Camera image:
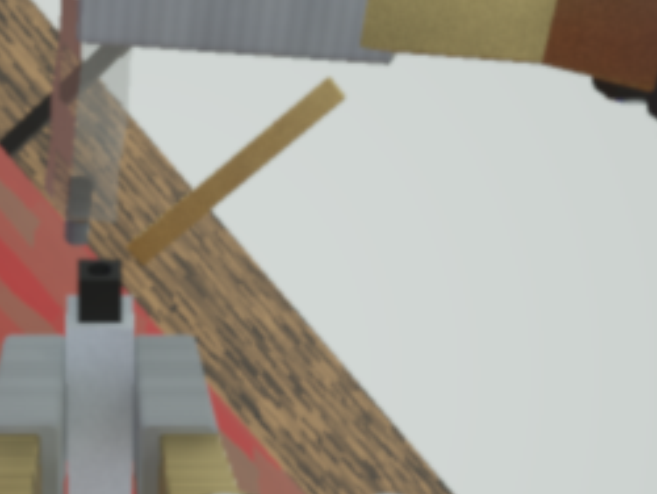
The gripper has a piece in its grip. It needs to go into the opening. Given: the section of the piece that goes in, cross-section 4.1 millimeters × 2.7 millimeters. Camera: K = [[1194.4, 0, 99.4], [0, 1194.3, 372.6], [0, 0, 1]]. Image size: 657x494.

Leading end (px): (75, 240)
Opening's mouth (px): (99, 269)
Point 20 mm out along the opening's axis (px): (99, 115)
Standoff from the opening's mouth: 3.8 mm
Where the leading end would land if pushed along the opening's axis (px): (75, 268)

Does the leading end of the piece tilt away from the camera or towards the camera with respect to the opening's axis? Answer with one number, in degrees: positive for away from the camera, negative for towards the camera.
-1

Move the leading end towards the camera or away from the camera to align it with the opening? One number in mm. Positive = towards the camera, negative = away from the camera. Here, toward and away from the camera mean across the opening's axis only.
0.3

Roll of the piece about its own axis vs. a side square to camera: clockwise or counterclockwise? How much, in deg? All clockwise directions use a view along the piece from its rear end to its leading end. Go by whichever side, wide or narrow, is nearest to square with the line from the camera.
Hard to tell from this view: somewhere between 5° counterclockwise and 44° counterclockwise. I'd look again from closer, or from another side.

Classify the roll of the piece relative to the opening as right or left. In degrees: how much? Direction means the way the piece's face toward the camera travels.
Hard to tell from this view: somewhere between 10° right and 48° right. A closer look or another angle would help.
